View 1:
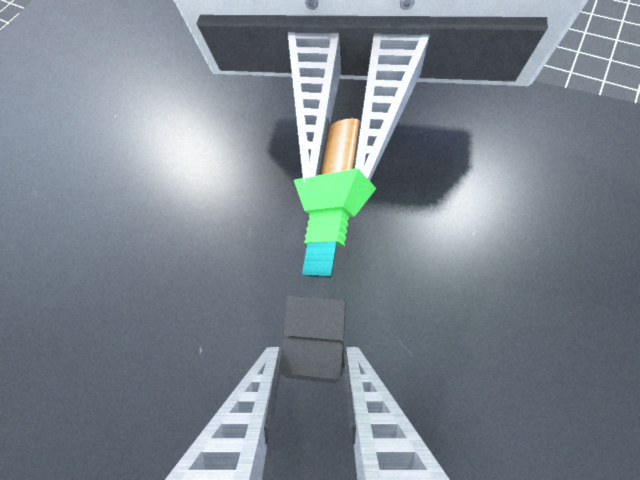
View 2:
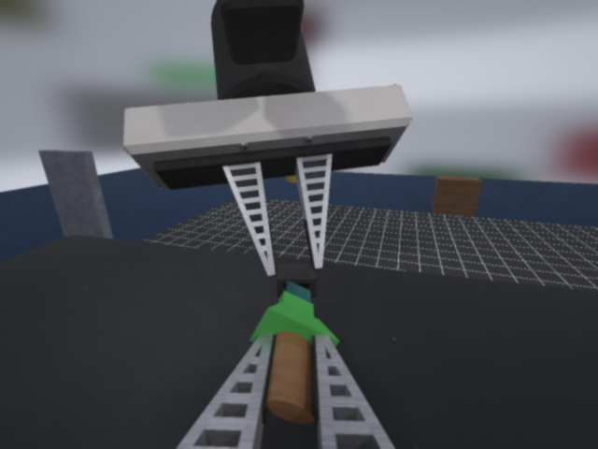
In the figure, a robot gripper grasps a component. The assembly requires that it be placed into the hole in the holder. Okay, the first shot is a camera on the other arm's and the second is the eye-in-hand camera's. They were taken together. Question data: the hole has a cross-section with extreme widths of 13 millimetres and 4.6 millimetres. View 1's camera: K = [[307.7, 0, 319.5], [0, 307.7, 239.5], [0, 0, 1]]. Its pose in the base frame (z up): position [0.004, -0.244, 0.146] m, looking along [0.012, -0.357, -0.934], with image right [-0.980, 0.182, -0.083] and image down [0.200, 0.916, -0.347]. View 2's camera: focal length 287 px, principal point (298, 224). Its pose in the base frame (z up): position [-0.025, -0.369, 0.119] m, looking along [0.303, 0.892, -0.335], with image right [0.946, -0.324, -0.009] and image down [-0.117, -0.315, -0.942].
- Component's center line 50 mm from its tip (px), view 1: (341, 140)
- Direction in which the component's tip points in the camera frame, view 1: [-0.16, 0.94, -0.30]
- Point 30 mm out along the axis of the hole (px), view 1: (324, 206)
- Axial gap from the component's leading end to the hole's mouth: 7 mm
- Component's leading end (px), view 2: (297, 288)
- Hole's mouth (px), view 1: (317, 297)
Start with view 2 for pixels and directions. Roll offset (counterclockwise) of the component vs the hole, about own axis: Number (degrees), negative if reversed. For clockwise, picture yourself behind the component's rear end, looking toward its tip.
-27
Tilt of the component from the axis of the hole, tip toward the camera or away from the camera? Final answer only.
Toward
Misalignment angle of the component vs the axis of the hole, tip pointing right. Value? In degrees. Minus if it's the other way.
6
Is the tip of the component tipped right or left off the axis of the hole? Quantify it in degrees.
Right, 6°
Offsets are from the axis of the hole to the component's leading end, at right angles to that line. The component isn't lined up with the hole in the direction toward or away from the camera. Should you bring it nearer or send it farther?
Farther
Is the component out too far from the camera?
No
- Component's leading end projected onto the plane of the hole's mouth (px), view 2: (296, 282)
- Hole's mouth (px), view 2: (296, 288)
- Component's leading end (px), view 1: (318, 276)
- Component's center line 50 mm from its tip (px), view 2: (291, 387)
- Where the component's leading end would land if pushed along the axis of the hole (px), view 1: (317, 297)
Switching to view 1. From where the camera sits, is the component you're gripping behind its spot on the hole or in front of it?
In front
